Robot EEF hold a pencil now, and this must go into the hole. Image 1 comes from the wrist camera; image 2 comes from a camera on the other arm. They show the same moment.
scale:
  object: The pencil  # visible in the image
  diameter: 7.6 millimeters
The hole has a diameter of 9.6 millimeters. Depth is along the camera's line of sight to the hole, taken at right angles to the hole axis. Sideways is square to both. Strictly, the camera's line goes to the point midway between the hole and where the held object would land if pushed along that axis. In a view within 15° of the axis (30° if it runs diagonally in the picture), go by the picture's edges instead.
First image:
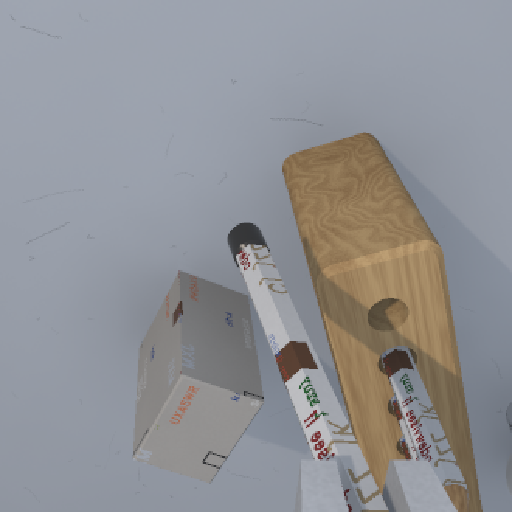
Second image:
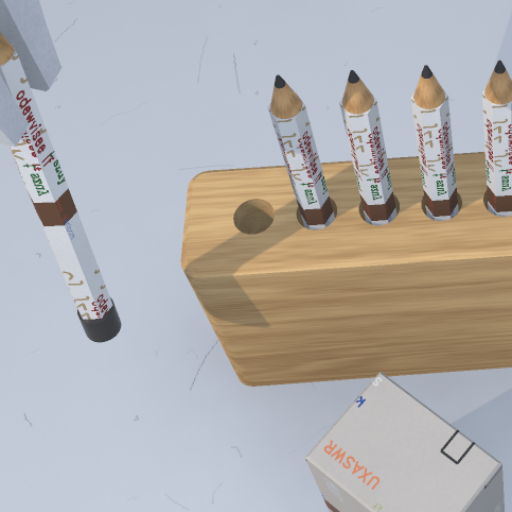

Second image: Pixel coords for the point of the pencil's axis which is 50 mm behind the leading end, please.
(46, 186)
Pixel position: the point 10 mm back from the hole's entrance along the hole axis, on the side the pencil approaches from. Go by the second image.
(245, 194)
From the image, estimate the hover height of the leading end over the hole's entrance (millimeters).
1 mm
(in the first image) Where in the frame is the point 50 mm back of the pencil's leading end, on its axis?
(307, 387)
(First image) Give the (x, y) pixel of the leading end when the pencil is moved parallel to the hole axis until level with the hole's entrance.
(243, 234)
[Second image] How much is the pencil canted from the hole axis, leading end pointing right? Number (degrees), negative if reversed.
-6
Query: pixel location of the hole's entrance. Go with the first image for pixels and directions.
(387, 315)
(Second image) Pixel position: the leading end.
(104, 329)
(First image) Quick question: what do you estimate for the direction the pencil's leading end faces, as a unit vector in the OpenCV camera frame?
[-0.13, -0.56, 0.82]
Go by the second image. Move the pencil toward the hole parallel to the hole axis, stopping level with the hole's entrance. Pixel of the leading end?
(105, 330)
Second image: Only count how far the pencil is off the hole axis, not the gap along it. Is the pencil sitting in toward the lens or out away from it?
in
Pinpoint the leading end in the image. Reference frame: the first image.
(243, 235)
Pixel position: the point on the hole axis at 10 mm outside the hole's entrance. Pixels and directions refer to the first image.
(398, 340)
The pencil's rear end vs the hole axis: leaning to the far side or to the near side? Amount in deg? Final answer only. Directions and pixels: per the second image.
Far side, 5 degrees
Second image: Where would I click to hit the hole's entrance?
(254, 216)
